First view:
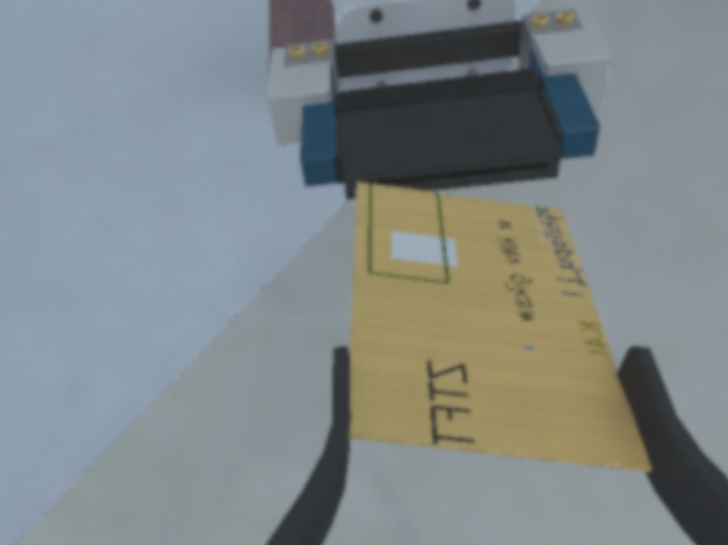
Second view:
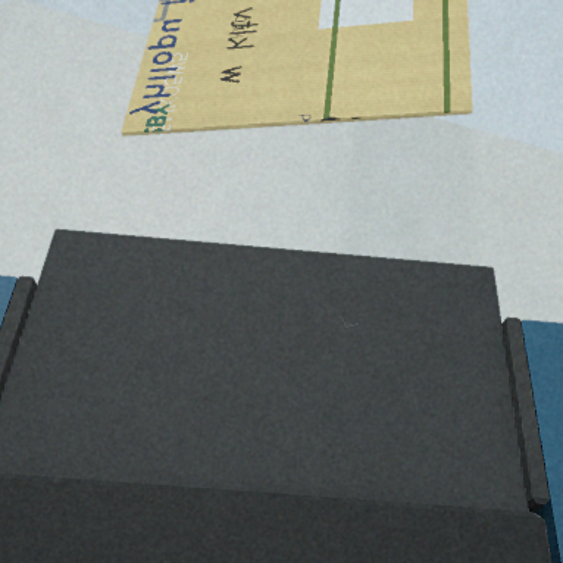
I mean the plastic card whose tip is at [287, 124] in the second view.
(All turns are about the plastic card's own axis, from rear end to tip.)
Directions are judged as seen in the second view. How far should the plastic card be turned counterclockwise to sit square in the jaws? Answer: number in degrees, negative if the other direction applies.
-7
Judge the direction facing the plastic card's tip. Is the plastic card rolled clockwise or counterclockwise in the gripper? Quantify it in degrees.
7 degrees counterclockwise
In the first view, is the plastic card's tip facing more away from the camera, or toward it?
away
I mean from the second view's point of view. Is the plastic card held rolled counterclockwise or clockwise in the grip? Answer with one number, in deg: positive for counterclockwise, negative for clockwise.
7
